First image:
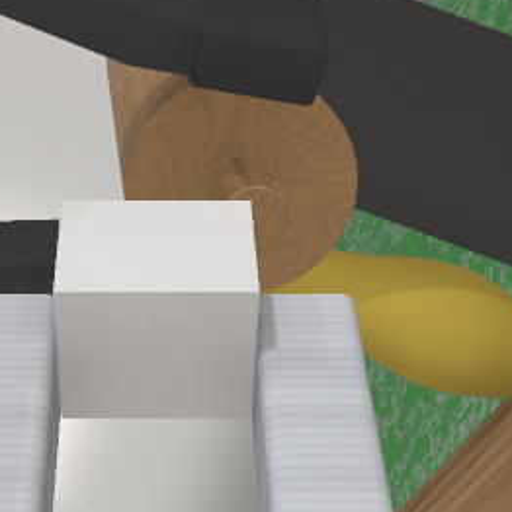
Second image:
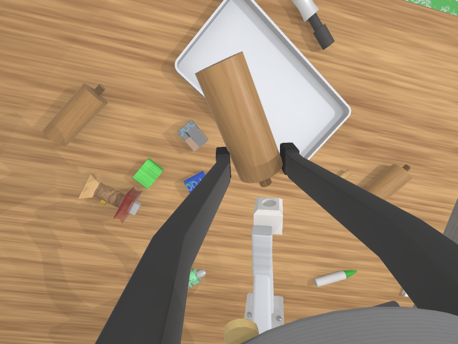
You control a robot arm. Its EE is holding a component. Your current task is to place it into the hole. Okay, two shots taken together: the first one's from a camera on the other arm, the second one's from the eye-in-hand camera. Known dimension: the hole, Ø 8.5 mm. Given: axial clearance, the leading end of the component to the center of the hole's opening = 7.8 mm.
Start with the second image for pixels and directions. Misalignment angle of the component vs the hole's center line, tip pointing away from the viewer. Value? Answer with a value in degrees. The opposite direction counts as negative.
5

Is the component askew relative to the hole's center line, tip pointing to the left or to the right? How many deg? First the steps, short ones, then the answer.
Tip at [266, 184]
50 mm back along its center line: [237, 112]
If it were straight, that would be at [267, 104]
The difference has a component of 28.8 px to the left
At about 1.78 px/mm, that's 28.8 / 1.78 = 16.2 mm
Its tail end leans asin(16.2 / 50) = 19° that way, so its tip points to the right
Final answer: Right, 19°

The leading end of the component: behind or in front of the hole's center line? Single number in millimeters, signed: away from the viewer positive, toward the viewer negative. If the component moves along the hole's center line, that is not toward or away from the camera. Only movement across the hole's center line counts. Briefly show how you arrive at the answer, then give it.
The second image: tip at [266, 184], hole at [268, 202]
The first image: tip at [256, 218], hole at [165, 249]
Let g be the gap along the axis, d the offset away from the second image's camera, and s the offset to the right in the second image
s ≈ -1.9 mm
In the second image it looks 12.1 mm out along the axis: 0.85 g + 0.53 d = 12.1
In the first image it looks 10.3 mm across the axis (right is positive): 1.0 d + 0.04 s = 10.3
Solving: g = 7.8 mm, d = 10.4 mm
Final answer: 10.4

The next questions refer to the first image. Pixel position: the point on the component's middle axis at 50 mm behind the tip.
[203, 103]

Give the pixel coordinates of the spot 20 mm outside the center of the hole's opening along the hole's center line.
[164, 140]

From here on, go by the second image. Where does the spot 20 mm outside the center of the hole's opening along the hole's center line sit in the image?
[269, 173]

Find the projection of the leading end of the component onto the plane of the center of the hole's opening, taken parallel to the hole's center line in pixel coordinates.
[266, 194]

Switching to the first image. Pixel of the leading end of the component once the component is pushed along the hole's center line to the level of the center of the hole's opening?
[260, 264]
